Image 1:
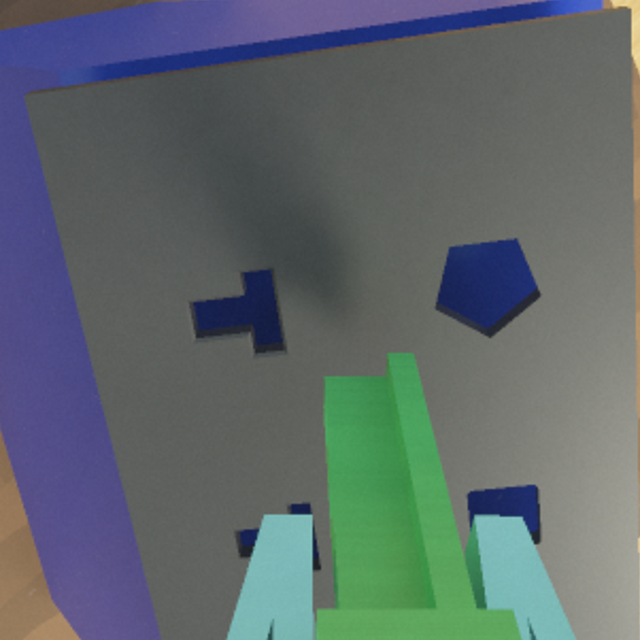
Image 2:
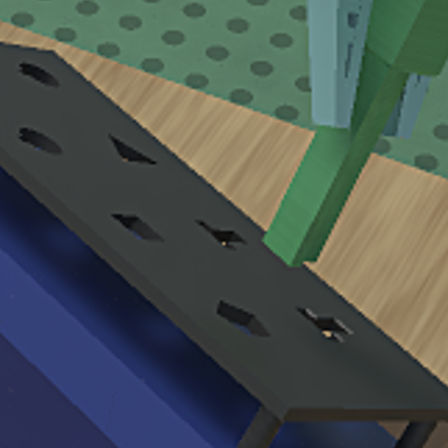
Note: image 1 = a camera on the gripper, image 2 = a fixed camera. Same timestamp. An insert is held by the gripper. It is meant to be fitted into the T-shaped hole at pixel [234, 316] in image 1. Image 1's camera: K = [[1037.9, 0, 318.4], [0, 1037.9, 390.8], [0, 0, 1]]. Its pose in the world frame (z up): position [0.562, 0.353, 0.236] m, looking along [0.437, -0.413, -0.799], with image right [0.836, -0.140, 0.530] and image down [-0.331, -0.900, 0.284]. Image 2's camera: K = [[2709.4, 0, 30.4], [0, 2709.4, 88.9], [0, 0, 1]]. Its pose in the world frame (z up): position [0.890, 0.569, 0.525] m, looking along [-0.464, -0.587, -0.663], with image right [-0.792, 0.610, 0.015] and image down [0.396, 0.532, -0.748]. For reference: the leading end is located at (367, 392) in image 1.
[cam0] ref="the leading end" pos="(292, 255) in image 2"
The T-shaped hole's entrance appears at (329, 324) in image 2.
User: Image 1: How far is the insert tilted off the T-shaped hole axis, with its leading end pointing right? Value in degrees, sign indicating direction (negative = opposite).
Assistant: -4
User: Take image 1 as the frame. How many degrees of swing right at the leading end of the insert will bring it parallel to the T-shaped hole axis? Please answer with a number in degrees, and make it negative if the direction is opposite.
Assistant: +4
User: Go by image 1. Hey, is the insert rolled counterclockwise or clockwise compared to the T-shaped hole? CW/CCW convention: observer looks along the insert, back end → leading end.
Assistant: clockwise
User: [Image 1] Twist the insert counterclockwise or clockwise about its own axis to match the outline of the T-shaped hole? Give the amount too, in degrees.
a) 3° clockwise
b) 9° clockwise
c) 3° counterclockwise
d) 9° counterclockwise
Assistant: d
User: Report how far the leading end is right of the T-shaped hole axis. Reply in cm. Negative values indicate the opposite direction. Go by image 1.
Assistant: +1.62
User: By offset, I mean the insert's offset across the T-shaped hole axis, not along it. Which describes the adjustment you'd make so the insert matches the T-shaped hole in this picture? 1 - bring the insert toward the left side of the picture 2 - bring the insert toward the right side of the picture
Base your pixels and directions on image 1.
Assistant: 1
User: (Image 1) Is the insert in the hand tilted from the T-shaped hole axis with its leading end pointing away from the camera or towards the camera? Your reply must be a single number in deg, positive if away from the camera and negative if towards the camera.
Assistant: -1
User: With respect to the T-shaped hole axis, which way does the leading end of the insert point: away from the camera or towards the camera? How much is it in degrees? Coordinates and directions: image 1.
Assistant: towards, 1°
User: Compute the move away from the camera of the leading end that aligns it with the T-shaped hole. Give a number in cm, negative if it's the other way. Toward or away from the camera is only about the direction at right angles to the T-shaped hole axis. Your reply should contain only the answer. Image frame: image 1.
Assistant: -0.20
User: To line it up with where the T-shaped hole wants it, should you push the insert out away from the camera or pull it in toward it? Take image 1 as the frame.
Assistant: Pull in
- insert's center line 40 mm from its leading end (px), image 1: (401, 633)
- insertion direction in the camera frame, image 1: [0.04, -0.42, 0.91]
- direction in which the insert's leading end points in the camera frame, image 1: [-0.02, -0.45, 0.89]
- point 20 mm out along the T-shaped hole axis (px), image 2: (378, 242)
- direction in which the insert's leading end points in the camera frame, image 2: [-0.40, 0.87, 0.30]
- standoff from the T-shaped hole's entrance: 1.14 cm
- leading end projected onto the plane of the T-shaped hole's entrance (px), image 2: (264, 303)
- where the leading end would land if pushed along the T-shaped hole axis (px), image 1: (366, 351)
